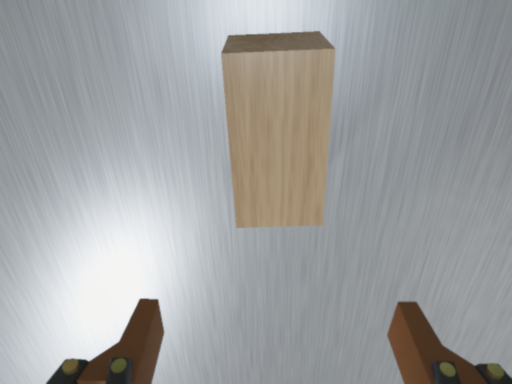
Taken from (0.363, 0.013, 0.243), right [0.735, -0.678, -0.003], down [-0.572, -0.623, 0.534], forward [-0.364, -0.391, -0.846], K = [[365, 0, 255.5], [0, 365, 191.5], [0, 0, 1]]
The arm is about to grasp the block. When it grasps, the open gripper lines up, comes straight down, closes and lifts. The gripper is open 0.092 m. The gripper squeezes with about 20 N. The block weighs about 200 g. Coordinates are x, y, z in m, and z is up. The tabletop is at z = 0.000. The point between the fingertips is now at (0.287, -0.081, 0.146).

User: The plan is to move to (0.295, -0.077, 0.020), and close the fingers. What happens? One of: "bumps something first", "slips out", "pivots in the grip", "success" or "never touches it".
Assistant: success

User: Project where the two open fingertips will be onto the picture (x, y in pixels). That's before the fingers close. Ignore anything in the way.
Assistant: (206, 156) and (341, 158)

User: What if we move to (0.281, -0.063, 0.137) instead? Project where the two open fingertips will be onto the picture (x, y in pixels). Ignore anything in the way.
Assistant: (122, 281) and (348, 284)

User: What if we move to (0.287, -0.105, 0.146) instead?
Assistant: (206, 344) and (422, 347)

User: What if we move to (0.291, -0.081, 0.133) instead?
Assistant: (173, 286) and (389, 289)

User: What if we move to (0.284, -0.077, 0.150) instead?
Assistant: (146, 321) and (382, 324)

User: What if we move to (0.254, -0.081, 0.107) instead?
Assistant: (137, 282) and (313, 284)
